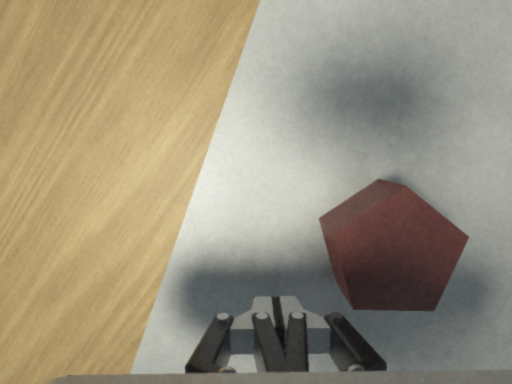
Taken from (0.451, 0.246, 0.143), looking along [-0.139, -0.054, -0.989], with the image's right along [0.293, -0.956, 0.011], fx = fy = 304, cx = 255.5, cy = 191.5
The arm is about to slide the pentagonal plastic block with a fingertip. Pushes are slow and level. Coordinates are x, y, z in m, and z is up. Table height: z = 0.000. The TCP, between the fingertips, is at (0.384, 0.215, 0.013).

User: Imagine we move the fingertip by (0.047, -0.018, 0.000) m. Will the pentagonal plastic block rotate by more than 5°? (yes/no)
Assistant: yes

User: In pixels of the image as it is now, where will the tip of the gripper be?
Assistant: (347, 222)
